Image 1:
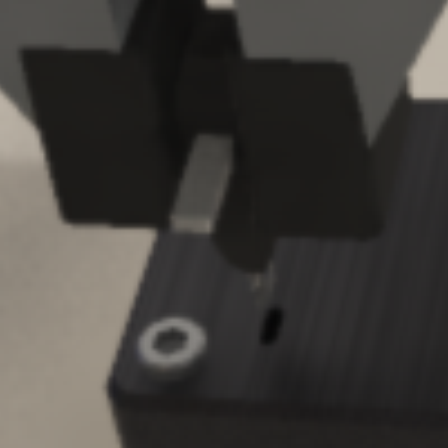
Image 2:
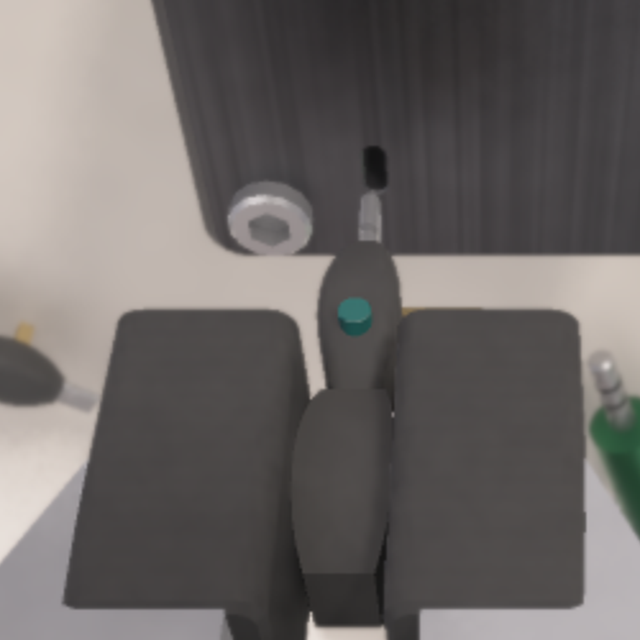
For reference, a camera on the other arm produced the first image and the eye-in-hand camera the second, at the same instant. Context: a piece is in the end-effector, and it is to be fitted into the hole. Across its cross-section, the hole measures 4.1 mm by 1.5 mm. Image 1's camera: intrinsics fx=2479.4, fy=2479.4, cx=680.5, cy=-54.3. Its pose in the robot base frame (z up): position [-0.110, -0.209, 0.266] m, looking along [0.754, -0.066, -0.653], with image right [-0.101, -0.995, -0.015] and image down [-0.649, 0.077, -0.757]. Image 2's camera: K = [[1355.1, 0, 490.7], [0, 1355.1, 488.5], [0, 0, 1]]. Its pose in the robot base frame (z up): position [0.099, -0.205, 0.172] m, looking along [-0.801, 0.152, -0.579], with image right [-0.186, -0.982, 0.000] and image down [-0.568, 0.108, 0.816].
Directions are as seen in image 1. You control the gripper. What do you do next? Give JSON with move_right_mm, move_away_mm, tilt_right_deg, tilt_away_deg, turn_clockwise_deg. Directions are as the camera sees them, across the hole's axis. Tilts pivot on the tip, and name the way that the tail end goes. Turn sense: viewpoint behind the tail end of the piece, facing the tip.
{"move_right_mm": 0.0, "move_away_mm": 0.0, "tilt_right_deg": 0, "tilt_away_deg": 0, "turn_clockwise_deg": 0}
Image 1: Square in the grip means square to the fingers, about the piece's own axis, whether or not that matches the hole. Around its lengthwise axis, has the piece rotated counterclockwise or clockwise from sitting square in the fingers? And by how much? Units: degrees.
0.0°
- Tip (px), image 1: (265, 292)
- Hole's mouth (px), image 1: (271, 324)
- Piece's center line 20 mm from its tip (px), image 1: (234, 129)
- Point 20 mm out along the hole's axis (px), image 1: (241, 166)
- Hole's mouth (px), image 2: (374, 170)
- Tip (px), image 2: (371, 213)
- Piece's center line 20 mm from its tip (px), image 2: (354, 444)
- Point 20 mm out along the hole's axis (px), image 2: (358, 389)
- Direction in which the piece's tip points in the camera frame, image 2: [0.00, -0.82, 0.58]
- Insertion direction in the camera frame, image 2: [0.00, -0.82, 0.58]
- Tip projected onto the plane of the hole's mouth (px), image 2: (374, 170)
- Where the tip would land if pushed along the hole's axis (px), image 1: (271, 324)
